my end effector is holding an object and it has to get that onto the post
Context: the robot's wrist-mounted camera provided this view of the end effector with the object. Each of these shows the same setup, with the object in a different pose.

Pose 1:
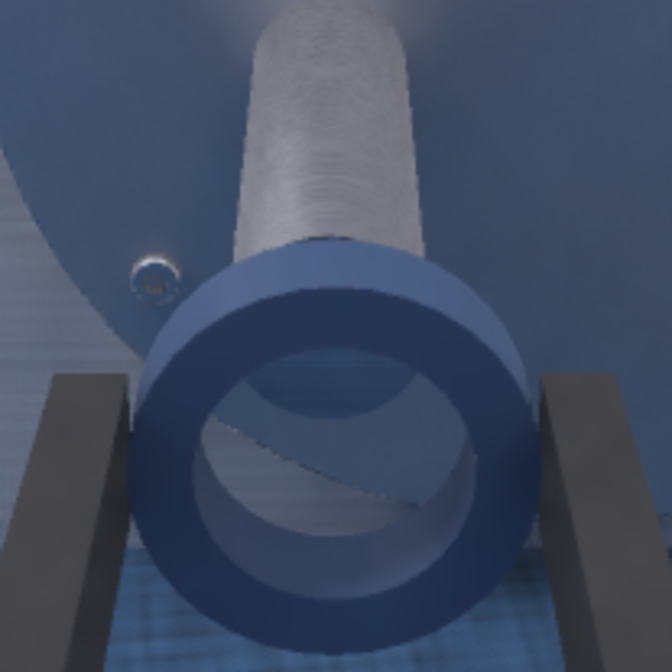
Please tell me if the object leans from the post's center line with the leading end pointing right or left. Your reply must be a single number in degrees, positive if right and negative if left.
-1

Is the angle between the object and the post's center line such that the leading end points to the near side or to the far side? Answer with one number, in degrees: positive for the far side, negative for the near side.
1

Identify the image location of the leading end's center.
(333, 418)

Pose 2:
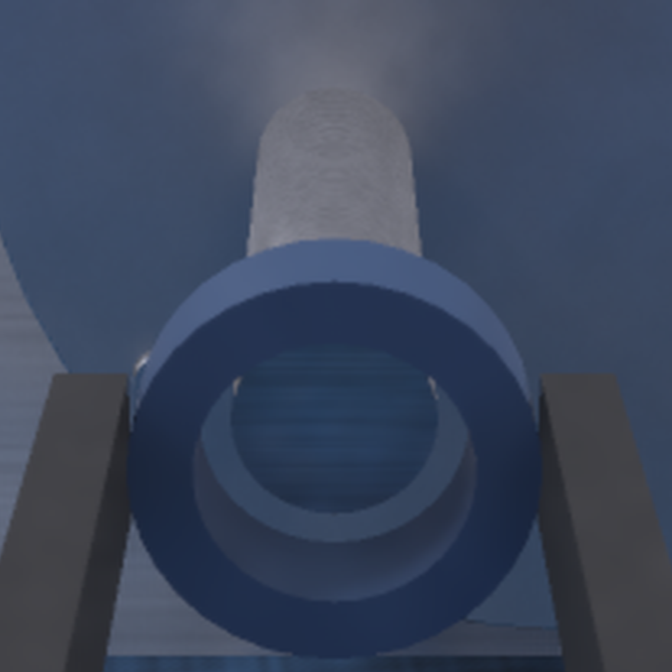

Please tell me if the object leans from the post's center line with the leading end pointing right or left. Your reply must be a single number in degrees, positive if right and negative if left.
0

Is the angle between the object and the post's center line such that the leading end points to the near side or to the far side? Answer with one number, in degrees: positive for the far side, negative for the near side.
0

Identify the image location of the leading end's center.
(334, 421)

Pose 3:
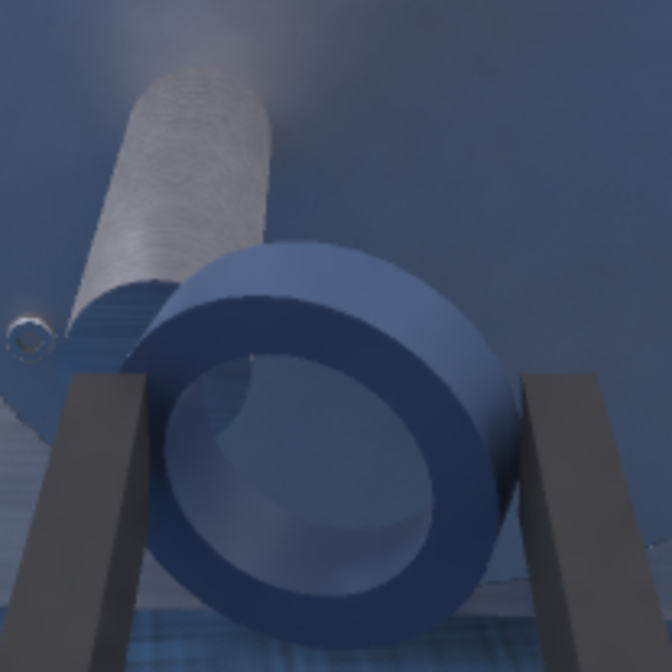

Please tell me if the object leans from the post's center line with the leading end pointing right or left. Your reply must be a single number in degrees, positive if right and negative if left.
16

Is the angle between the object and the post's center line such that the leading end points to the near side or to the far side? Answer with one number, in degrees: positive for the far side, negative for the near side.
-9

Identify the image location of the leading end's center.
(329, 414)
